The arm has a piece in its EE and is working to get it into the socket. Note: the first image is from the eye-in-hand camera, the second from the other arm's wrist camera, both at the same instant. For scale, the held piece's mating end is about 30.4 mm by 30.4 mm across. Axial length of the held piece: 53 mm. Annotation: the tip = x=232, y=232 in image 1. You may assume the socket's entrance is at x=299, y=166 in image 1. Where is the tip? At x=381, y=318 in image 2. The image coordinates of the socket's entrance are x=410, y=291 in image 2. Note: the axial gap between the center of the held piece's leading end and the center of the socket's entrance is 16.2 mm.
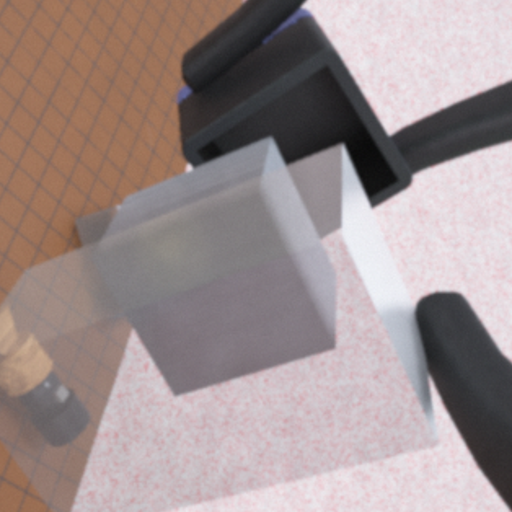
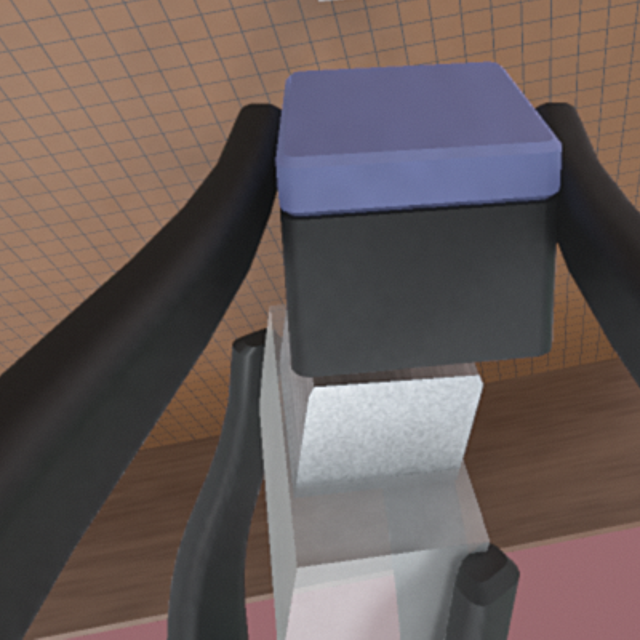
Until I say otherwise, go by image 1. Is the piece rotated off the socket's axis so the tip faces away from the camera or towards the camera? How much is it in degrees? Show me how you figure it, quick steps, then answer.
Tip at x=232, y=232
50 mm back along its center line: x=188, y=395
If it were straight, that would be at x=265, y=412
The difference has a component of 29.3 px towards the camera
At about 5.51 px/mm, that's 29.3 / 5.51 = 5.3 mm
Its back end leans asin(5.3 / 50) = 6° that way, so its tip points away from the camera
Answer: Away, 6°
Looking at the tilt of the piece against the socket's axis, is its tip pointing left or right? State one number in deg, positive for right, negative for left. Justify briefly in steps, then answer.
Tip at x=232, y=232
50 mm back along its center line: x=188, y=395
If it were straight, that would be at x=265, y=412
The difference has a component of 67.9 px left
At about 7.19 px/mm, that's 67.9 / 7.19 = 9.4 mm
Its back end leans asin(9.4 / 50) = 11° that way, so its tip points right
Answer: 11
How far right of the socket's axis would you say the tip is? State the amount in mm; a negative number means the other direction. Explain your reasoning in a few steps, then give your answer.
Tip at x=232, y=232, socket at x=299, y=166
Gap along the axis ≈ 16.2 mm
Pushed straight in, it lands at x=225, y=193
Its miss has a component of 78.8 px left
Scale that way ≈ 4.82 px/mm
Offset = 78.8 / 4.82 = 16.3 mm
Answer: -16.3
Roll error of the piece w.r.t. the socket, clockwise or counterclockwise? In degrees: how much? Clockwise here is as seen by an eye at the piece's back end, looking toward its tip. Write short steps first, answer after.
Across its tip, its midline runs from x=167, y=256 to x=301, y=206
Matched to the socket, that would run from x=172, y=263 to x=297, y=197
So it's rolled about 8° clockwise
Answer: Clockwise, 8°
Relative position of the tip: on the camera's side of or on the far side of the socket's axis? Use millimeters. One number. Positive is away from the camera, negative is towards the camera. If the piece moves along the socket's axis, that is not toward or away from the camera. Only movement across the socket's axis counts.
1.5
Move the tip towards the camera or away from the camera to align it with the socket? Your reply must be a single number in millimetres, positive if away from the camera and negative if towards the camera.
-1.5
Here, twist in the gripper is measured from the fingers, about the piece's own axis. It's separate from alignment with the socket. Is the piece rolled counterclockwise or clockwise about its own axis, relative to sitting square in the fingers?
Counterclockwise
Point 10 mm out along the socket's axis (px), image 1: x=307, y=187
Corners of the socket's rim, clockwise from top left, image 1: x=195, y=150, x=327, y=64, x=399, y=180, x=275, y=254
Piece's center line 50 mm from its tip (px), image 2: x=347, y=498
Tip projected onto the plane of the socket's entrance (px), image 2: x=379, y=241
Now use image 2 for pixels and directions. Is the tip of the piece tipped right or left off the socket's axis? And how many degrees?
Right, 10°
